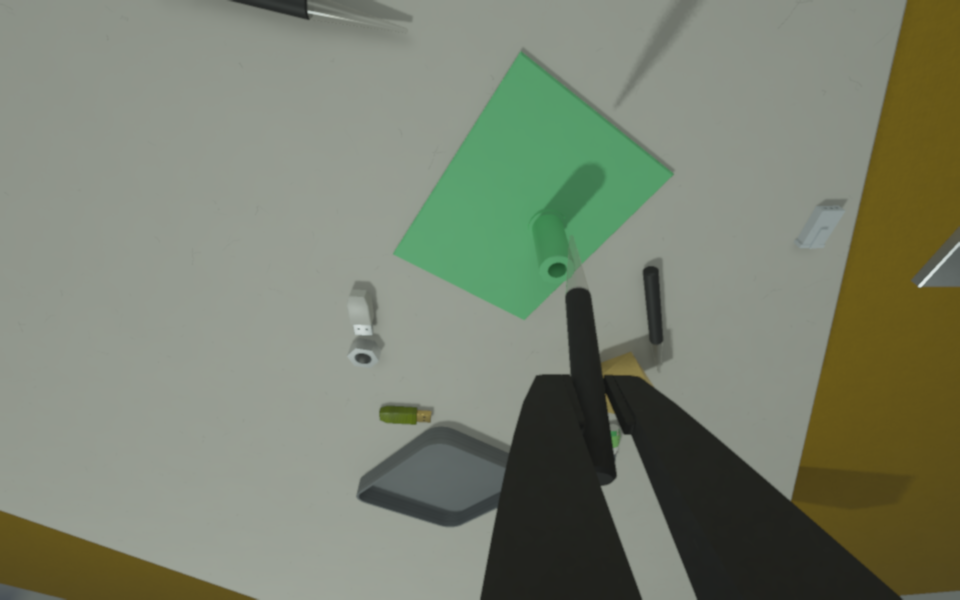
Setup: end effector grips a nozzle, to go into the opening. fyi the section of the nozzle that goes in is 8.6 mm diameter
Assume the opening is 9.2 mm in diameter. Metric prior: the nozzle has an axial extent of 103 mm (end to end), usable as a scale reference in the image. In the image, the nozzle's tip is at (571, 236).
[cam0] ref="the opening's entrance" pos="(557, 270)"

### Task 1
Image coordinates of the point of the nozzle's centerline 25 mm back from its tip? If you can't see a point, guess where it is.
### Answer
(575, 273)

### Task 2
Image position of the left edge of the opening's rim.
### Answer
(547, 272)

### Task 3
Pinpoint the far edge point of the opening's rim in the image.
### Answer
(559, 277)

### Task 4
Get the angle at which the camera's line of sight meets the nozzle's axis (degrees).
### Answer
34

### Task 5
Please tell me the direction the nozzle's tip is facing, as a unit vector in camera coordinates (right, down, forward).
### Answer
[0.11, -0.67, 0.74]

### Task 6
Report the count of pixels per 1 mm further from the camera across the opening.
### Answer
1.6

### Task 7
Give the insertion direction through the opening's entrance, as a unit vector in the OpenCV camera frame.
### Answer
[0.00, -0.66, 0.75]

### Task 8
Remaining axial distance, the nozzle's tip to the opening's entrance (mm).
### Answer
9 mm

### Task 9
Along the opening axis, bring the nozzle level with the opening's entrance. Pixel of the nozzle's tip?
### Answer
(568, 225)

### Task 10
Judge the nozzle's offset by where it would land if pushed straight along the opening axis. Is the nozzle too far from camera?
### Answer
No

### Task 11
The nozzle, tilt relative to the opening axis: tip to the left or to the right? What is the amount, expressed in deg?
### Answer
6 deg right

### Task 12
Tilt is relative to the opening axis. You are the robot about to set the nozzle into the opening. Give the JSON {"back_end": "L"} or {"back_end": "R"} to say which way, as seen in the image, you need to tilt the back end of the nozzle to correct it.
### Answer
{"back_end": "R"}
